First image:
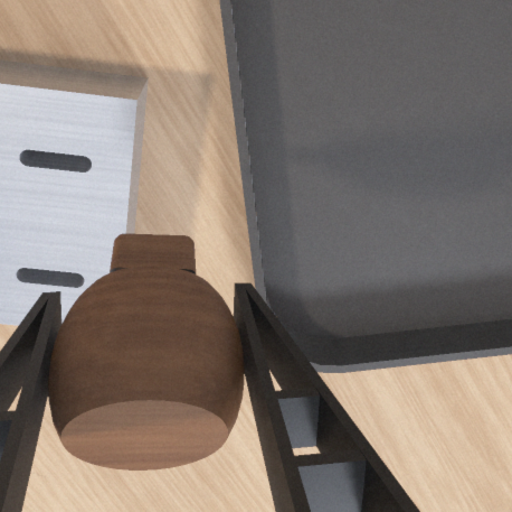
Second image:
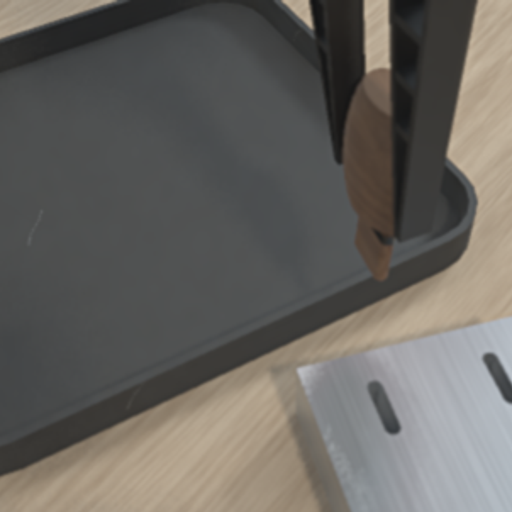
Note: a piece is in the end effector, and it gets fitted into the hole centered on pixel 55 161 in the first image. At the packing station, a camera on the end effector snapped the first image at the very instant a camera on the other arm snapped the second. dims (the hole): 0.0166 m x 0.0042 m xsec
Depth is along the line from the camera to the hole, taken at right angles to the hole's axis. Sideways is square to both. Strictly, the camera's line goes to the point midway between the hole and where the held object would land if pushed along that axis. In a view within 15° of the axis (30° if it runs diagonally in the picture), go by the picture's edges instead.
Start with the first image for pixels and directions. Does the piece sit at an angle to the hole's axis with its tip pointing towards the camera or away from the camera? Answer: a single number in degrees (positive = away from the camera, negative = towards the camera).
-3.4
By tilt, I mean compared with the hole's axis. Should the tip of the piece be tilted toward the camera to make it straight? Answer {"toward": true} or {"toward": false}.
{"toward": false}
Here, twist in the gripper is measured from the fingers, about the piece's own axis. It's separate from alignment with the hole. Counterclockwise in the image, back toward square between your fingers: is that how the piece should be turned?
Yes
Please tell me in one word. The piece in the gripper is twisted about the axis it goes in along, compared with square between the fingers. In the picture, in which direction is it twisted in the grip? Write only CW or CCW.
CW
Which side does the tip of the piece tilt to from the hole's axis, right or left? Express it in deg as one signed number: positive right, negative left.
-7.1
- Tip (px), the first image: [154, 241]
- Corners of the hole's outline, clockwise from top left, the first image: [20, 148], [91, 156], [90, 173], [19, 165]
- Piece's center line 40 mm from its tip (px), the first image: [147, 415]
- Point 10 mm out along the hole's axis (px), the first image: [43, 178]
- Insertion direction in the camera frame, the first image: [-0.02, -0.29, 0.96]
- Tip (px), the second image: [370, 260]
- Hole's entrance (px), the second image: [383, 407]
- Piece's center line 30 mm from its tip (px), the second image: [389, 151]
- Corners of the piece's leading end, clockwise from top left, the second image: [353, 242], [365, 240], [388, 278], [375, 281]
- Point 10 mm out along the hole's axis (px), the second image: [387, 383]
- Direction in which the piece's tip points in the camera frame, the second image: [-0.05, 0.66, 0.75]
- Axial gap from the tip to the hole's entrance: 24.3 mm
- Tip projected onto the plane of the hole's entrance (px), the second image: [362, 324]
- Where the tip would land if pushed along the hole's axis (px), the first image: [166, 188]
